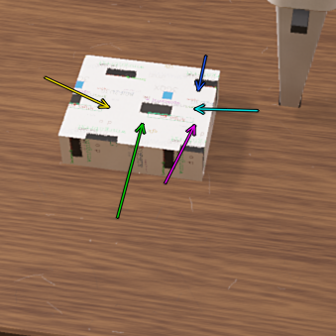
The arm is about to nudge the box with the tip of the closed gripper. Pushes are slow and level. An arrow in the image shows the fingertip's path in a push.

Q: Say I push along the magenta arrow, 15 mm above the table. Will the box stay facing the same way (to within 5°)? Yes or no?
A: No
